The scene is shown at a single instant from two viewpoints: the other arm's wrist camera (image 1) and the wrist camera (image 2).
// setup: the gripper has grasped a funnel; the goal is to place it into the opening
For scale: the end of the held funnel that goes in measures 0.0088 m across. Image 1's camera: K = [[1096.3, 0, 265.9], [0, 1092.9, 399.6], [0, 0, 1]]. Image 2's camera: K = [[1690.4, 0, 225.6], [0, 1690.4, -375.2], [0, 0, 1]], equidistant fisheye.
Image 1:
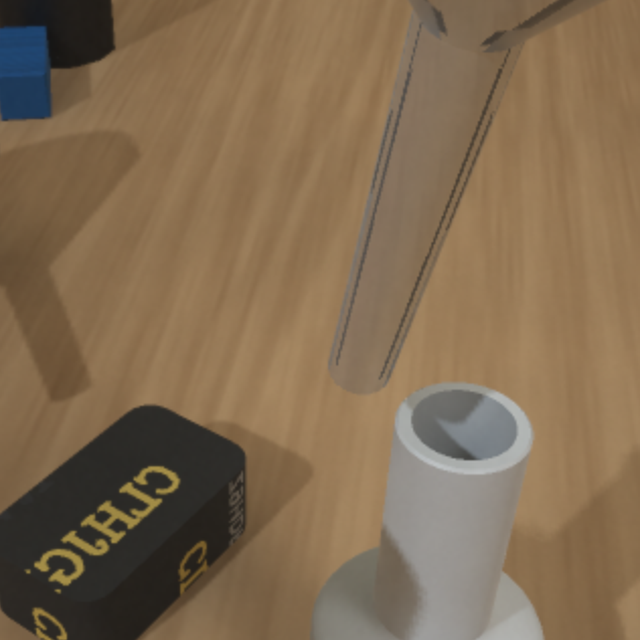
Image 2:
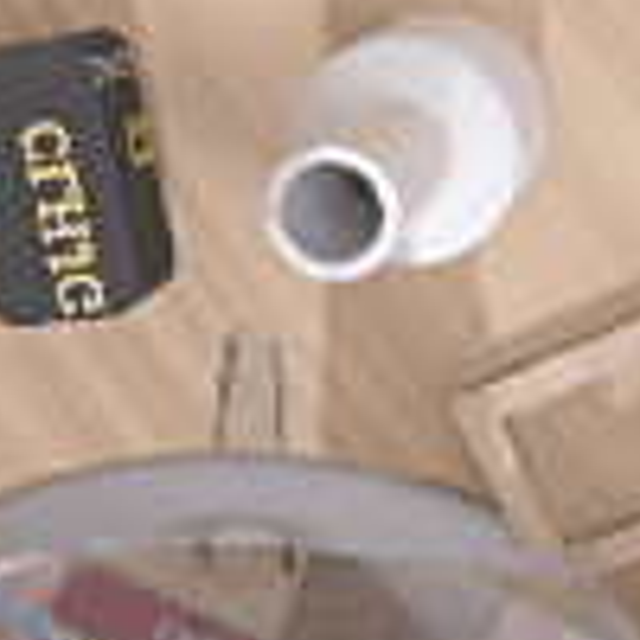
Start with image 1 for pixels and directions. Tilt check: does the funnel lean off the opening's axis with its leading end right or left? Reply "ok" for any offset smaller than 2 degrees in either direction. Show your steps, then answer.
Leading end at (359, 368)
30 mm back along its center line: (421, 174)
If it were straight, that would be at (382, 115)
The difference has a component of 48.3 px right
At about 11.19 px/mm, that's 48.3 / 11.19 = 4.3 mm
Its rear end leans asin(4.3 / 30) = 8° that way, so its leading end points left
Final answer: left
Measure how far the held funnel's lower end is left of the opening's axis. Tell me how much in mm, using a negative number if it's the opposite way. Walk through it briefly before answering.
Leading end at (359, 368), opening at (464, 423)
Gap along the axis ≈ 12.5 mm
Pushed straight in, it lands at (351, 450)
Its miss has a component of 107.6 px left
Scale that way ≈ 8.46 px/mm
Offset = 107.6 / 8.46 = 12.7 mm
Final answer: +12.7
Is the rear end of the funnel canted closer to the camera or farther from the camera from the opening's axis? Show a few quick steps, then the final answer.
If it were straight, the funnel would be seen about 51° from end-on
It's seen about 36° from end-on
Its rear end leans 51 - 36 = 15° closer to the camera, so its leading end points farther from the camera
Final answer: closer
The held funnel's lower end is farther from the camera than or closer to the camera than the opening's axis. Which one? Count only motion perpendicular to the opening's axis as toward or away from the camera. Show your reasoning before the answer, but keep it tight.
Image 1: leading end at (359, 368), opening at (464, 423)
Image 2: leading end at (254, 348), opening at (330, 213)
Let g be the gap along the axis, d the offset away from image 1's camera, and s the offset to the right in image 1
s ≈ -12.7 mm
In image 1 it looks 4.1 mm out along the axis: 0.76 g + 0.65 d + 0.04 s = 4.1
In image 2 it looks 6.2 mm across the axis (down is positive): -1.0 d + 0.09 s = 6.2
Solving: g = 12.3 mm, d = -7.3 mm
Final answer: closer
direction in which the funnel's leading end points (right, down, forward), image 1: [-0.11, 0.54, 0.84]
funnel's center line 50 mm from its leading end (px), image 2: (243, 577)
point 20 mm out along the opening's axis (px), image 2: (283, 253)
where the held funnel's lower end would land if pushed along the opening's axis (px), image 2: (284, 319)
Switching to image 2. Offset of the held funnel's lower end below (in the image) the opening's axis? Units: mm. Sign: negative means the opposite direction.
+13.6
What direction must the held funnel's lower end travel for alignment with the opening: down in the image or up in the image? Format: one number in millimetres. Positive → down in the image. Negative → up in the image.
-13.6
